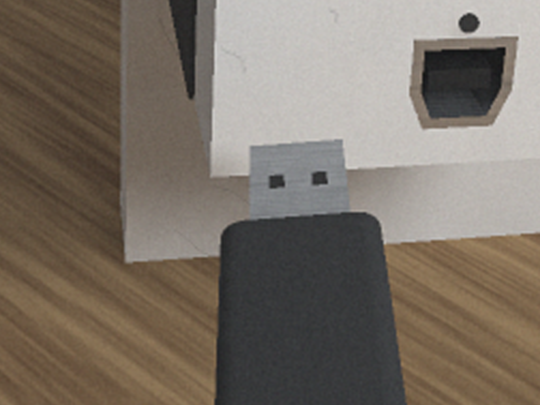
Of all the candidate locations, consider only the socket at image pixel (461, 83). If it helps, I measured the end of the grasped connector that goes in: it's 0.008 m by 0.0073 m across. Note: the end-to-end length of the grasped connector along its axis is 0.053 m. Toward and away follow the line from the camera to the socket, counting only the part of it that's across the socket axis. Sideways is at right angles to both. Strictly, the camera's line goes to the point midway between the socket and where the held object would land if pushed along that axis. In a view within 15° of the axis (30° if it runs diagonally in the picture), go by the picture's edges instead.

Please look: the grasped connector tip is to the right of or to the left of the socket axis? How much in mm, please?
17.3 mm left

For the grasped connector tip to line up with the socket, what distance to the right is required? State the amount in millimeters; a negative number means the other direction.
17.3

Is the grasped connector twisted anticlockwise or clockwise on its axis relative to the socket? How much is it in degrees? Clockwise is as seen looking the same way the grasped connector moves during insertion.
7° anticlockwise

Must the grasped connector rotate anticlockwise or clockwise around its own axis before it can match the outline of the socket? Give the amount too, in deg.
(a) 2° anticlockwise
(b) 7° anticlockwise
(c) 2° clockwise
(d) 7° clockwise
d

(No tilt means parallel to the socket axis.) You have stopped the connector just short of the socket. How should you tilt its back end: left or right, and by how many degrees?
Right, 8°
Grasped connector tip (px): (298, 176)
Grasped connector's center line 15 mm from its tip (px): (304, 290)
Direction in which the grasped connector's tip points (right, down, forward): [-0.07, -0.40, 0.91]
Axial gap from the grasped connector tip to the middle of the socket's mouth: 11.7 mm
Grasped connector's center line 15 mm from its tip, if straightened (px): (332, 281)
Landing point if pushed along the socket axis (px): (277, 110)
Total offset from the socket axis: 18.3 mm
